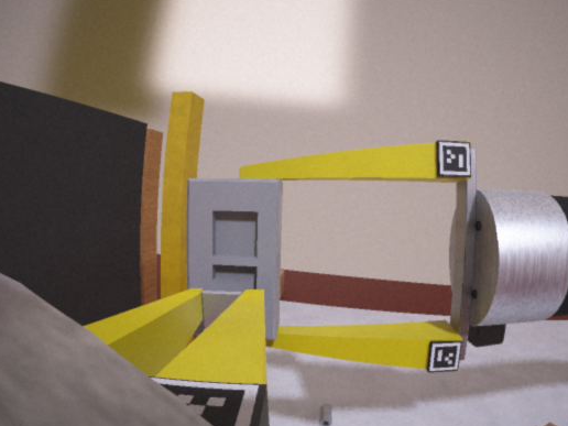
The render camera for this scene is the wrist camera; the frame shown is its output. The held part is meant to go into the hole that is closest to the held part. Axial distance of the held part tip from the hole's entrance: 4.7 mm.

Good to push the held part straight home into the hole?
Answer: Yes. It's lined up and straight, so guide it straight in.
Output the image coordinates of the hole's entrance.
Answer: (234, 287)
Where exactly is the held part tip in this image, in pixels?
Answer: (236, 291)
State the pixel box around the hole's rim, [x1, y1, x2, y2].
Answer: [212, 264, 256, 310]
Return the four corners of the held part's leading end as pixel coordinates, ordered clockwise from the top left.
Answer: (221, 276), (251, 277), (252, 307), (222, 306)
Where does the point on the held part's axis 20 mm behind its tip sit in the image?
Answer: (227, 304)
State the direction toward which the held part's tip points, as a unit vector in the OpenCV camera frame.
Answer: [-0.02, -0.10, 0.99]
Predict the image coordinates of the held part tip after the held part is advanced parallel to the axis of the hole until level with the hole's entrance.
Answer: (238, 289)
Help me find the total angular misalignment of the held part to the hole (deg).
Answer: 0°
